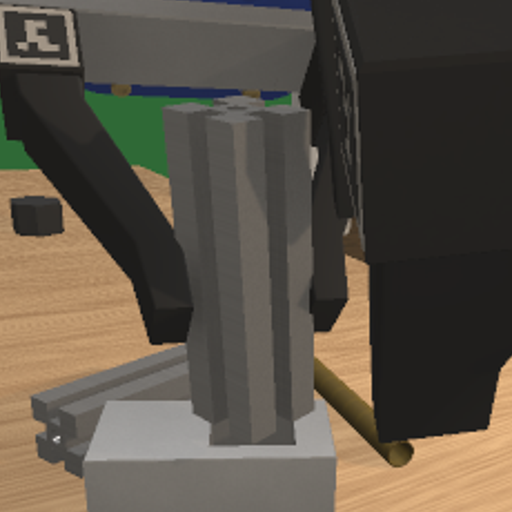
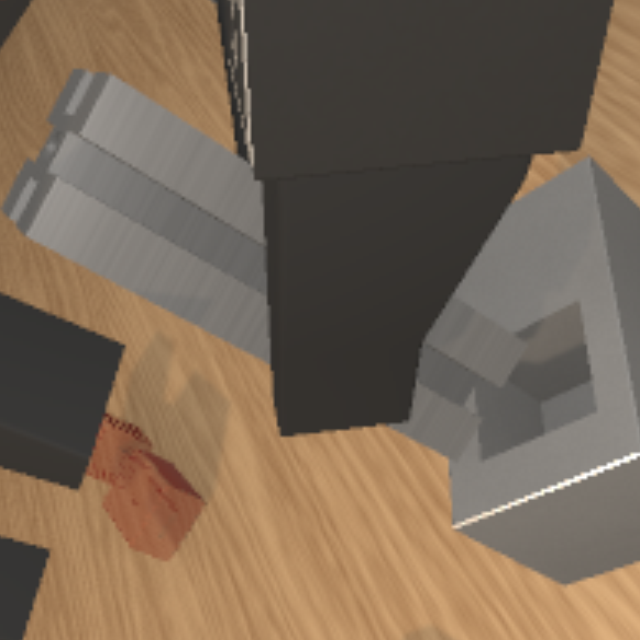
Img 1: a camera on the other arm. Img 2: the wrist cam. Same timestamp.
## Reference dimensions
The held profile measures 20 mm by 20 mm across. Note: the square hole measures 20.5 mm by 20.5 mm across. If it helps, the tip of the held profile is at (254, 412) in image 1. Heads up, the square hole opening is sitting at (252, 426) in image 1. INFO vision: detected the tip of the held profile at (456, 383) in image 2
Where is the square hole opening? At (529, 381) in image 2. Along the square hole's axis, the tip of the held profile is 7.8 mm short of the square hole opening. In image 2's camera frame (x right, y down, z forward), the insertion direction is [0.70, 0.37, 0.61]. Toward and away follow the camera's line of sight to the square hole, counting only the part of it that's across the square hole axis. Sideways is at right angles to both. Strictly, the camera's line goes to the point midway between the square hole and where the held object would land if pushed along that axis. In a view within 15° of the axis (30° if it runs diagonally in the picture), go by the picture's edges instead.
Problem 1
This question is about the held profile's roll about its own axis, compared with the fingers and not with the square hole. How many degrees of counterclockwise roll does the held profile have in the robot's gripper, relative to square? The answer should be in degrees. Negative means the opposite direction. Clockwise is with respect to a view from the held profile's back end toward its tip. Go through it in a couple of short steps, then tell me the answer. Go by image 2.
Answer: Across its tip, its midline runs from (422, 439) to (490, 327)
Square in the fingers, that would run from (411, 422) to (503, 342)
So it's rolled about 29° counterclockwise
So: 29

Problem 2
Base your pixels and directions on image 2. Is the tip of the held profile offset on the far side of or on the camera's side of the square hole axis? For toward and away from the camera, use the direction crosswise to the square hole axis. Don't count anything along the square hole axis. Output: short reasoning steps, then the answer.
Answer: Image 2: tip at (456, 383), square hole at (529, 381)
Image 1: tip at (254, 412), square hole at (252, 426)
Let g be the gap along the axis, d the offset away from image 2's camera, and s the offset downward in image 2
s ≈ 6.6 mm
In image 2 it looks 8.7 mm out along the axis: 0.7 g + 0.71 d - 0.02 s = 8.7
In image 1 it looks 3.4 mm out along the axis: 0.9 g - 0.28 d - 0.35 s = 3.4
Solving: g = 7.8 mm, d = 4.7 mm
So: far side

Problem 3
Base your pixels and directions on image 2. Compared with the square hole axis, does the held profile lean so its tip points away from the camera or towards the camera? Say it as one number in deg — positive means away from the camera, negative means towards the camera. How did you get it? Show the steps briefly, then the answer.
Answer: Tip at (456, 383)
50 mm back along its center line: (183, 224)
If it were straight, that would be at (204, 218)
The difference has a component of 16.7 px away from the camera
At about 3.49 px/mm, that's 16.7 / 3.49 = 4.8 mm
Its back end leans asin(4.8 / 50) = 6° that way, so its tip points towards the camera
So: -6

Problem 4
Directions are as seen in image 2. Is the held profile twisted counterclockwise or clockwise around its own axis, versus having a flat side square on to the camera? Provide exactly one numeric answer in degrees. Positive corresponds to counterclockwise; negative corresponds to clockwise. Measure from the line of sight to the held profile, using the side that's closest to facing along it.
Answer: 1

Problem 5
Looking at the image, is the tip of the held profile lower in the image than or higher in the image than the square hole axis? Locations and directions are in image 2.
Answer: lower

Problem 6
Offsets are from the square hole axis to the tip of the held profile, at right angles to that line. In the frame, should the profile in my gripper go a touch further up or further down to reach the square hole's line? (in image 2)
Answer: up

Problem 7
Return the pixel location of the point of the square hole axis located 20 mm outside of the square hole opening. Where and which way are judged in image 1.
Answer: (252, 351)

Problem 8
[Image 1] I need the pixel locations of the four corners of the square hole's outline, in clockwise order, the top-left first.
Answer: (212, 409), (292, 408), (296, 444), (208, 446)

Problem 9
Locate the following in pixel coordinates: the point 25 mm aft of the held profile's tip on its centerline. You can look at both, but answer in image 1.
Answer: (248, 314)

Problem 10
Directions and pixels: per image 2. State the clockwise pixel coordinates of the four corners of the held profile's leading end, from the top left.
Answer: (455, 311), (528, 344), (456, 462), (392, 418)

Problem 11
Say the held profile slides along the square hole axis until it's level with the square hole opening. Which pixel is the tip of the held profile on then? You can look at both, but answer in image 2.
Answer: (486, 403)

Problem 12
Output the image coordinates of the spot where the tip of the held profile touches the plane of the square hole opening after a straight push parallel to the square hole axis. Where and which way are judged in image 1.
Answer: (254, 441)
